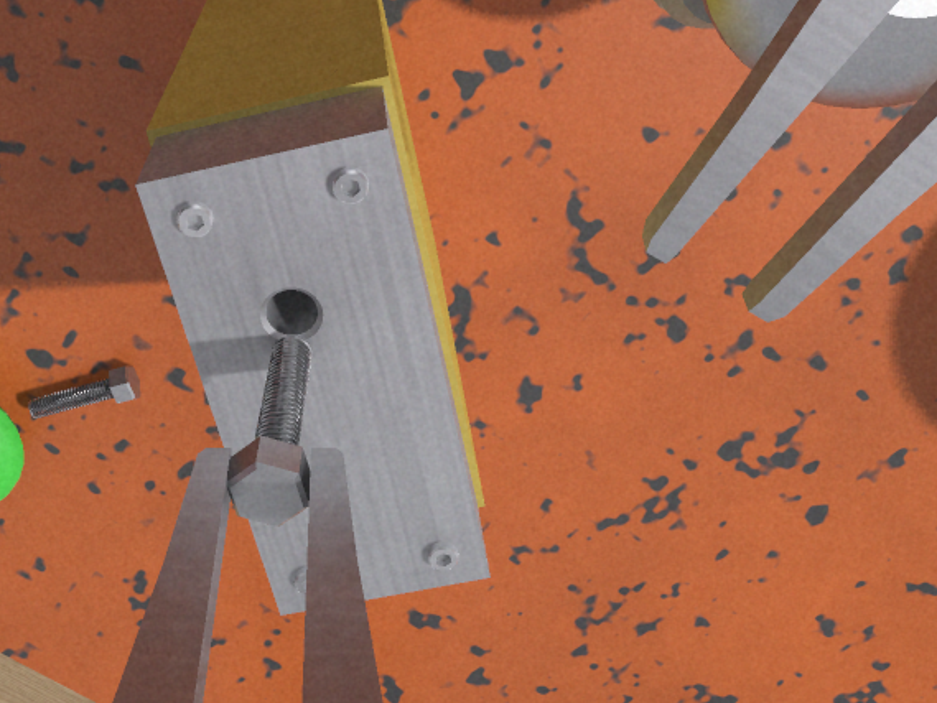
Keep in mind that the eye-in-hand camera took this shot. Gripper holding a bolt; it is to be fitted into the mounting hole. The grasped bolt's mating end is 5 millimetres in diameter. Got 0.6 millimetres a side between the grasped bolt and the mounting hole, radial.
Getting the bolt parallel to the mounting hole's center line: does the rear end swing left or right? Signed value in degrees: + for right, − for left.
3
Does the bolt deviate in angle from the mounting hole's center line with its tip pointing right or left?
right
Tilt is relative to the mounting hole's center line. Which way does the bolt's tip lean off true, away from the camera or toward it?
Toward
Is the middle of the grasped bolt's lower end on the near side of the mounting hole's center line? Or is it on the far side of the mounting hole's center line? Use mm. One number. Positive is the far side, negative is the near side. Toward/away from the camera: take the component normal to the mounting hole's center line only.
4.8
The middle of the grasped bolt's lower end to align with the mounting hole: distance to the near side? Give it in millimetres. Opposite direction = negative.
4.8
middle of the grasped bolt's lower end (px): (292, 351)
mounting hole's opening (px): (291, 315)
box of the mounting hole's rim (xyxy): [265, 292, 317, 337]
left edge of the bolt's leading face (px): (272, 349)
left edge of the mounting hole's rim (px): (265, 313)
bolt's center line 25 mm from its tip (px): (267, 496)
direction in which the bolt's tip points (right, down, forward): [0.07, -0.50, 0.87]
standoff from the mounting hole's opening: 0.4 mm
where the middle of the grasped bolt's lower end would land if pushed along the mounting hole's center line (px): (292, 349)
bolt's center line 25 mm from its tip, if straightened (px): (283, 479)
